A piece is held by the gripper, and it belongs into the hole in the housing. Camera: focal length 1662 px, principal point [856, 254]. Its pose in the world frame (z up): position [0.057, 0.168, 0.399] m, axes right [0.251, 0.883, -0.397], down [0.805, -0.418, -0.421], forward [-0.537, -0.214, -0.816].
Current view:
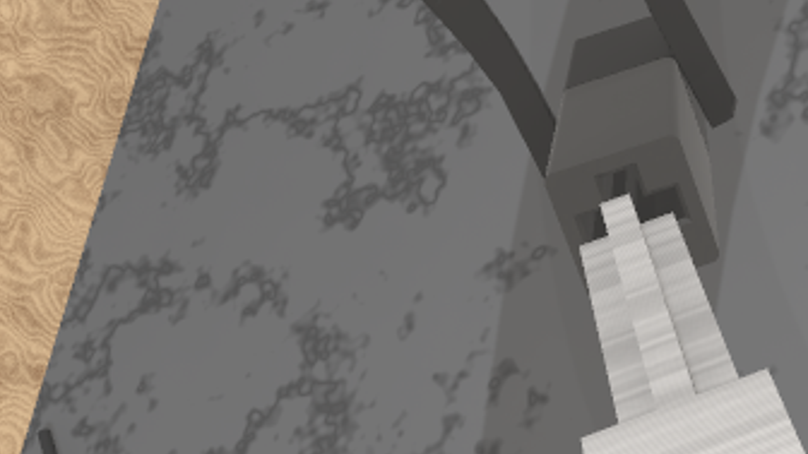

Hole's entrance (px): [633, 218]
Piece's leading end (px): [630, 240]
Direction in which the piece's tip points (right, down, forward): [-0.23, -0.34, 0.91]
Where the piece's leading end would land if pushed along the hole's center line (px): [631, 217]
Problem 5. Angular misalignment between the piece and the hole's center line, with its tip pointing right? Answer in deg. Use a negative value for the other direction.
-7
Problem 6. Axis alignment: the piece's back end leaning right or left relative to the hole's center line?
Right
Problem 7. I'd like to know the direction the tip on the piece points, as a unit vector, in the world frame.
[-0.82, -0.25, -0.51]
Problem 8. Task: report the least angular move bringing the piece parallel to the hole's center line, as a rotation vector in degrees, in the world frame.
[4, -3, -4]
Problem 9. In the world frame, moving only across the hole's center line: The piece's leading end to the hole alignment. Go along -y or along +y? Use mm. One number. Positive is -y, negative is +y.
-0.1
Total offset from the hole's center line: 0.3 mm
